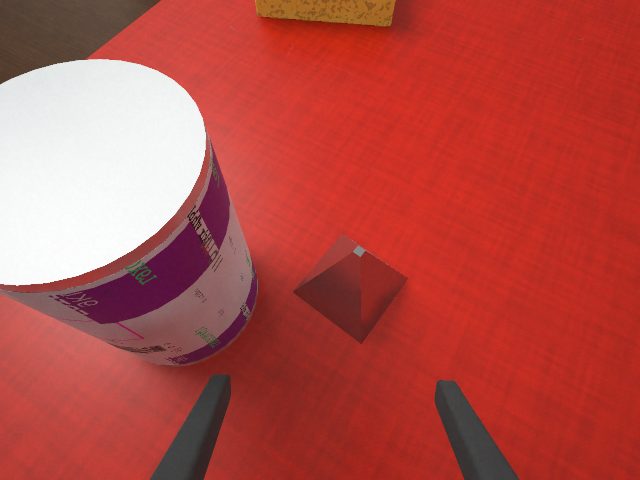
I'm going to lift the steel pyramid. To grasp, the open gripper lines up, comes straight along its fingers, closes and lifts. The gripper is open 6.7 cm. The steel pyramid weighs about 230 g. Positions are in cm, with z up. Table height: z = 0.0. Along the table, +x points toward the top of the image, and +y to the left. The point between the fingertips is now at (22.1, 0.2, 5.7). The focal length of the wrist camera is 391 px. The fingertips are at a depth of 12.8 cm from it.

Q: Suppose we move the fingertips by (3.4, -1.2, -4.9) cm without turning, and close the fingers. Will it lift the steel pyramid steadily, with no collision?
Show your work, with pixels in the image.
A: Open fingertips: (283, 323) and (423, 326)
Their height above the table: 0.8 cm
Way in: clear.
The fingers overlap it by 0.2 cm from their tips.
They meet a corner or a slope.
That's too steep for friction to hold.
Answer: No.

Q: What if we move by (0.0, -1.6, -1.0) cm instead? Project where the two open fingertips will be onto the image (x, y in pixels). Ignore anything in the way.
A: (281, 388) and (472, 394)

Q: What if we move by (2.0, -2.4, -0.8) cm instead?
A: (306, 329) and (487, 334)

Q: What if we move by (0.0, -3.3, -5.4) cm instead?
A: (326, 400) and (474, 404)

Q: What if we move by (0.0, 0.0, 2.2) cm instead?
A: (215, 375) and (457, 382)

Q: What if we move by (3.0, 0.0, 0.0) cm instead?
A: (240, 298) and (425, 303)

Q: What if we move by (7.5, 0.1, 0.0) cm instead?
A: (248, 193) and (409, 197)
